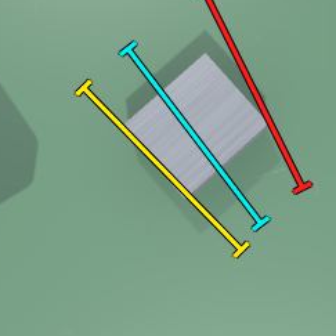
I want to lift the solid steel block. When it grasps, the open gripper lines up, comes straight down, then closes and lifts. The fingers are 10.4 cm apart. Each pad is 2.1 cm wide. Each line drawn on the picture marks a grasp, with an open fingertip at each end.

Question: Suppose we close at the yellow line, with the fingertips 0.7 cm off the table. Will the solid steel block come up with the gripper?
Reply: Yes.
